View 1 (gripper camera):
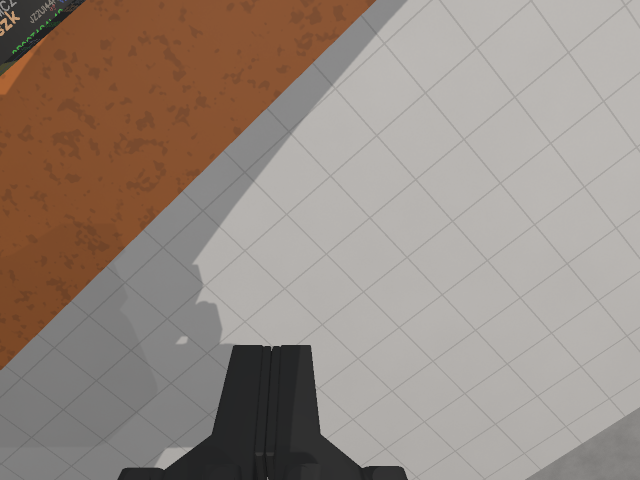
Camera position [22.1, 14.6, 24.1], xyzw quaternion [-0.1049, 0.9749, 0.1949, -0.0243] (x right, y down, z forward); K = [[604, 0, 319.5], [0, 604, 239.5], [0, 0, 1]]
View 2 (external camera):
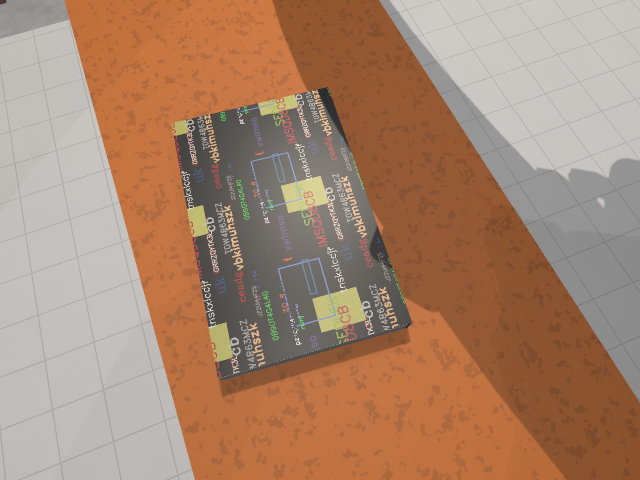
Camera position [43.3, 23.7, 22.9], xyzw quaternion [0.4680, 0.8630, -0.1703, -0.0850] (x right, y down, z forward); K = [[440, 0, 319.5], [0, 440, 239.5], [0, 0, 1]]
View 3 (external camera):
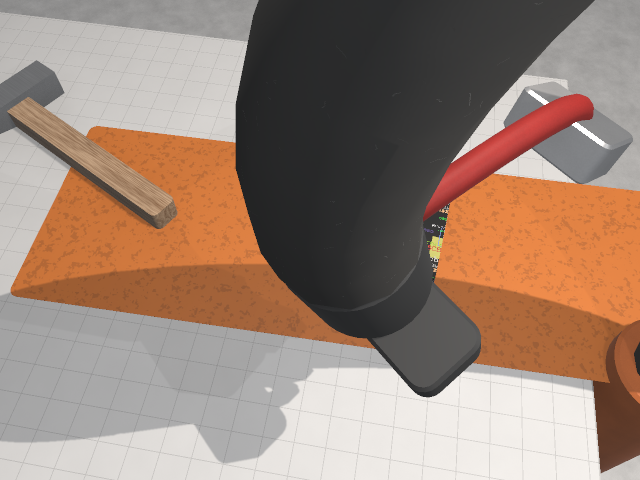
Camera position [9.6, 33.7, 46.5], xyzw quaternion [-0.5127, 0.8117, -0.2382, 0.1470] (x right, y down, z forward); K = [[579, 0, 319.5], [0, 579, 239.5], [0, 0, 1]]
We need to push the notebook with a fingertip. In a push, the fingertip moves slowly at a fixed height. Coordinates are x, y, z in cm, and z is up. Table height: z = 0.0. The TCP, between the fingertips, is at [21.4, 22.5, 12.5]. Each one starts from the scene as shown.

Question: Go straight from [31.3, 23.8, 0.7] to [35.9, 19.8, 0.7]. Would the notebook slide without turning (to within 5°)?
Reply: No

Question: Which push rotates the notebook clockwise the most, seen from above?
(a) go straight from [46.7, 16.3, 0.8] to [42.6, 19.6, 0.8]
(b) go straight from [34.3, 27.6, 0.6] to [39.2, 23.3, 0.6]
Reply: (b)

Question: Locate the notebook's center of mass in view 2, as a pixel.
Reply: [281, 218]

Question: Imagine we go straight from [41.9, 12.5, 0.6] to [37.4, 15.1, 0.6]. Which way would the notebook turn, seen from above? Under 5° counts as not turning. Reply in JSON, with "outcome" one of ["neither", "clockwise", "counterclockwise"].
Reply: {"outcome": "neither"}

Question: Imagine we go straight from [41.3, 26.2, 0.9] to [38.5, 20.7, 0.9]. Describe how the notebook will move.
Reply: It slides along with almost no turn.

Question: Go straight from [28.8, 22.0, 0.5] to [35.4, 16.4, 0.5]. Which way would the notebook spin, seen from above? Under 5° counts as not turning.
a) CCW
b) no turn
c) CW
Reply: b

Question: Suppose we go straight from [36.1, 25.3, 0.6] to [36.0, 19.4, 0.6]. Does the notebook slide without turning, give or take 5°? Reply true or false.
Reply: false

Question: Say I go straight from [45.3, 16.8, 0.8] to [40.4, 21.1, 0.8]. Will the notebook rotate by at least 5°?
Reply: Yes

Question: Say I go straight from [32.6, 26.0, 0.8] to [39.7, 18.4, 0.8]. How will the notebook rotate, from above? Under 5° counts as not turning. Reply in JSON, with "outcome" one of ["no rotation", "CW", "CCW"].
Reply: {"outcome": "CW"}

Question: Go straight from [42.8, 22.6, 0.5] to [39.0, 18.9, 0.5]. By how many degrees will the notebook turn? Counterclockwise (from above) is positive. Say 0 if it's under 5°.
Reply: 0

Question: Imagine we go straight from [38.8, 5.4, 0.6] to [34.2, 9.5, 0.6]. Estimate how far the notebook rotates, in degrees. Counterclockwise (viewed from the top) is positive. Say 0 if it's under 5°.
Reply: -14

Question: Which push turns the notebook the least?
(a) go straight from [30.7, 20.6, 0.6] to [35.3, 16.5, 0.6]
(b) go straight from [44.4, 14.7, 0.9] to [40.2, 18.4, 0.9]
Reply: (a)
